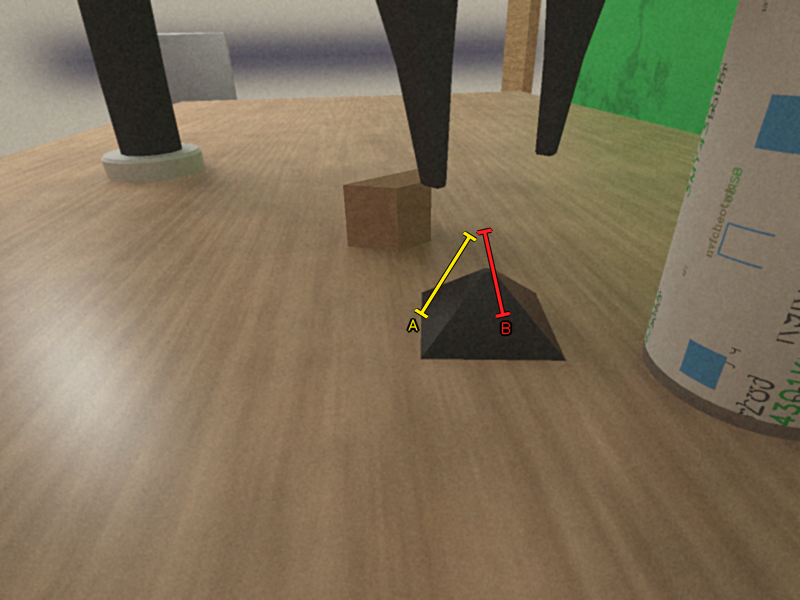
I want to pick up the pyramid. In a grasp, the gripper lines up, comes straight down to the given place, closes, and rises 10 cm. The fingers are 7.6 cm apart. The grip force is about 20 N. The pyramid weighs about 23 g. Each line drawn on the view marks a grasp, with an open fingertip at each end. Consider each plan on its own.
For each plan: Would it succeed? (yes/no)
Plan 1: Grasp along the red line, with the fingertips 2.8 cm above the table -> no
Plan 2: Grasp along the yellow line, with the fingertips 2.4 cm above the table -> no
